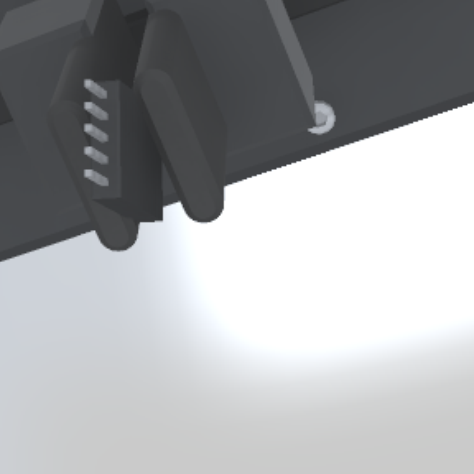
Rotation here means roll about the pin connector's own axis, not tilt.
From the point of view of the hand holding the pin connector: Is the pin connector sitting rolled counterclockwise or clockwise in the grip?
counterclockwise

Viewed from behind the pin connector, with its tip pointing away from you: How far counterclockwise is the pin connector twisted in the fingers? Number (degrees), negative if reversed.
15

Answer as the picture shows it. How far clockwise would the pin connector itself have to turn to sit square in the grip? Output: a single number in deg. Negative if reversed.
-15

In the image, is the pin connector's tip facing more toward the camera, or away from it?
toward
